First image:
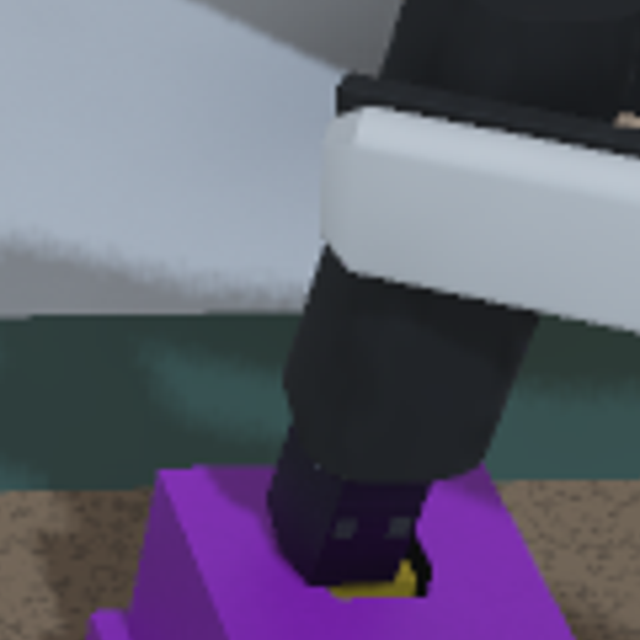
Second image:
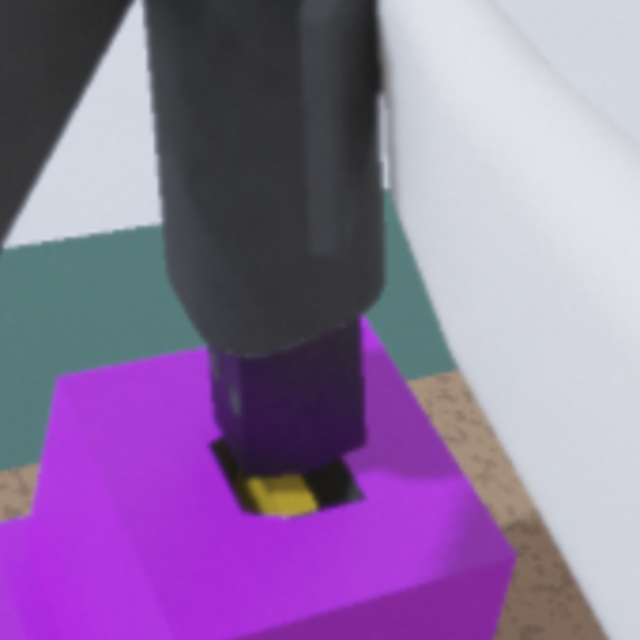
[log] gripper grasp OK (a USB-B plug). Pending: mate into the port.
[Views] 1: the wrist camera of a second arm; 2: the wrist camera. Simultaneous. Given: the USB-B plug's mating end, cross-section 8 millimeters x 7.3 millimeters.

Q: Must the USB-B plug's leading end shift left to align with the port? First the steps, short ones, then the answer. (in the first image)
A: Tip at (337, 542), port at (366, 561)
Gap along the axis ≈ 1.0 mm
Pushed straight in, it lands at (334, 555)
Its miss has a component of 31.9 px left
Scale that way ≈ 16.0 px/mm
Offset = 31.9 / 16.0 = 2.0 mm
=> no
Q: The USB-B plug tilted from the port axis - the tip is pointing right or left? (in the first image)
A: left
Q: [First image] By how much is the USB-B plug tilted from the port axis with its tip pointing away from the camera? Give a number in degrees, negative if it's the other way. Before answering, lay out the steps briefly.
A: If it were straight, the USB-B plug would be seen about 56° from end-on
It's seen about 43° from end-on
Its back end leans 56 - 43 = 13° towards the camera, so its tip points away from the camera
=> 13
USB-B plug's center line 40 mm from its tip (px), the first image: (504, 75)
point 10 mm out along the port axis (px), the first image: (397, 430)
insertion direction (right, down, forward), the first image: [-0.06, 0.75, 0.66]
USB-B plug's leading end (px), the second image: (285, 428)
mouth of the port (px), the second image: (283, 464)
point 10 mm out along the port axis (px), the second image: (315, 330)
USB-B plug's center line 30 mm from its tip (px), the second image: (261, 28)
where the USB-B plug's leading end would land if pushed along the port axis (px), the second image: (282, 440)
